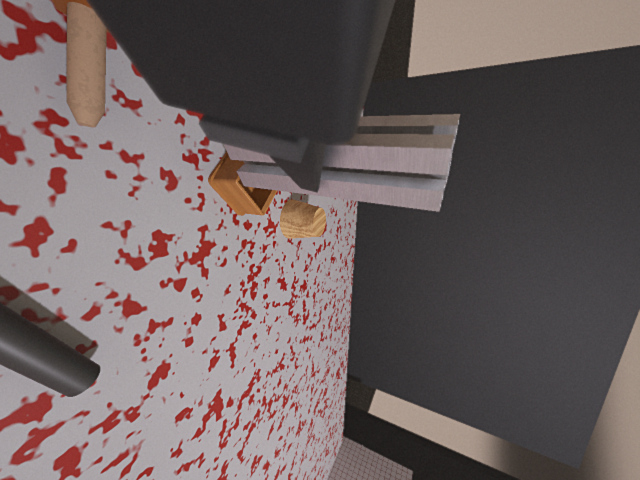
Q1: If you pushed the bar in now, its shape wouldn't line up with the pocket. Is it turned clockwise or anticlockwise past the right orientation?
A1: It's turned clockwise past it.

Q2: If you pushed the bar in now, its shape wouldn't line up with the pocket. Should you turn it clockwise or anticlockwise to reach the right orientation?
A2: Turn it anticlockwise.

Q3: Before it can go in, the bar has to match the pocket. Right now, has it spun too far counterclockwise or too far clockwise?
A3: clockwise

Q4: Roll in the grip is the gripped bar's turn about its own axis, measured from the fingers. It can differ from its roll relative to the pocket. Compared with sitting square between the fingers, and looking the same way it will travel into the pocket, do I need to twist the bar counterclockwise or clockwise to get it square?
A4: counterclockwise

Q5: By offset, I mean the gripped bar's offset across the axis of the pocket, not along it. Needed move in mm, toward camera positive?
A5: -18 mm

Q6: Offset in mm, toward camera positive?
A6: 18 mm

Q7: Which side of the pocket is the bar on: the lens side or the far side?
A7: the lens side

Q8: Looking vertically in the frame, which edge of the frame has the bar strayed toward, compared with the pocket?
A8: The top edge

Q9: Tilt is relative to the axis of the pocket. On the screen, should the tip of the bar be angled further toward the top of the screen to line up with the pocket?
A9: No

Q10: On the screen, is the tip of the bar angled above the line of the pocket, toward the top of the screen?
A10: Yes
